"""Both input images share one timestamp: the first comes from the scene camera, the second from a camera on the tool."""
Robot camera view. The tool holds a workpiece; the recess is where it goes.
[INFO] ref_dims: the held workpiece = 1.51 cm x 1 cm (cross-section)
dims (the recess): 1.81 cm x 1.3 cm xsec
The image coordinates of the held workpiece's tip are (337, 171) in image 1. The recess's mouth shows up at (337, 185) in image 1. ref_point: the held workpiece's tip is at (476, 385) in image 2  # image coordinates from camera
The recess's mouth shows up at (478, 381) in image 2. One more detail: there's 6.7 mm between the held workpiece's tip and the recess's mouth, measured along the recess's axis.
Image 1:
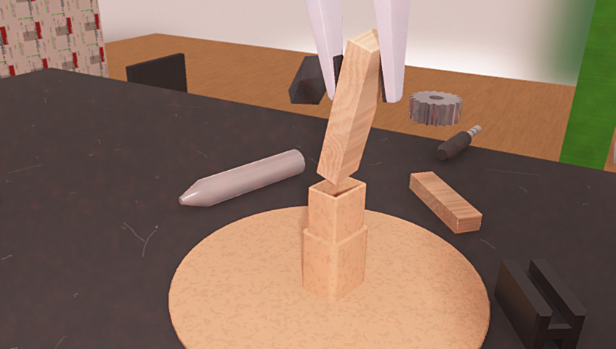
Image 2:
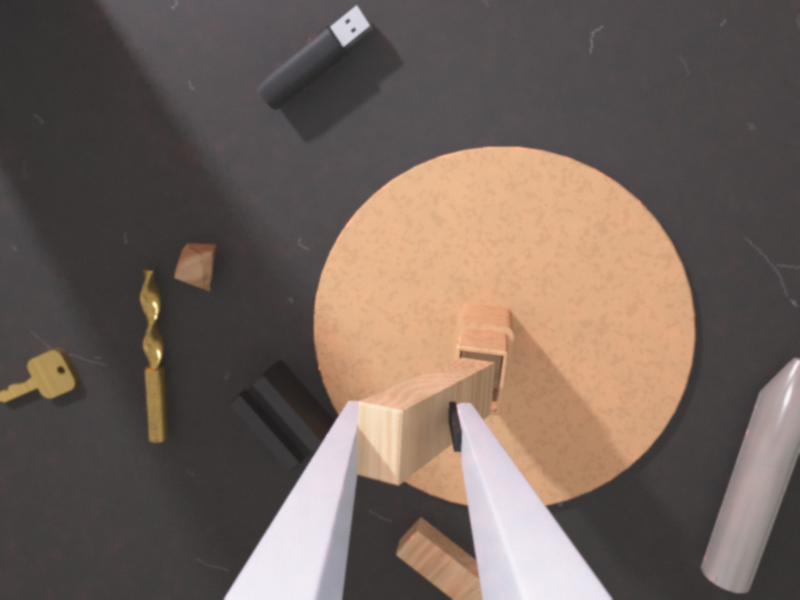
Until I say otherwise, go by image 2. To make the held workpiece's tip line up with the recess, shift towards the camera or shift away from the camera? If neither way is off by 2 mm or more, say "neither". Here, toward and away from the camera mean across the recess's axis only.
neither
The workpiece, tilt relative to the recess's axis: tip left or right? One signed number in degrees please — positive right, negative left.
18
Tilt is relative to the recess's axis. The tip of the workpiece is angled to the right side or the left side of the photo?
It is angled to the right side.
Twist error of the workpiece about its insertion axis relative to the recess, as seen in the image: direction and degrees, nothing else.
counterclockwise 3°
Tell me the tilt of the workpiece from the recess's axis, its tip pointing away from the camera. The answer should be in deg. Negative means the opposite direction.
7
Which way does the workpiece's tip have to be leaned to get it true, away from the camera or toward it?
Toward
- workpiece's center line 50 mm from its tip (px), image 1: (365, 65)
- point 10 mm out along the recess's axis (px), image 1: (338, 163)
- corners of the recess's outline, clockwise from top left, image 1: (311, 187), (339, 174), (363, 183), (335, 197)
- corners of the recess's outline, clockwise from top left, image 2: (460, 350), (503, 355), (496, 412), (454, 406)
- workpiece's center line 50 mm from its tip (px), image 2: (399, 430)
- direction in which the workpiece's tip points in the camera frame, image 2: [0.45, -0.06, 0.89]
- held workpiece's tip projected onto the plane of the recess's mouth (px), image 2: (477, 377)
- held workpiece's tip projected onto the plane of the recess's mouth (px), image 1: (336, 186)
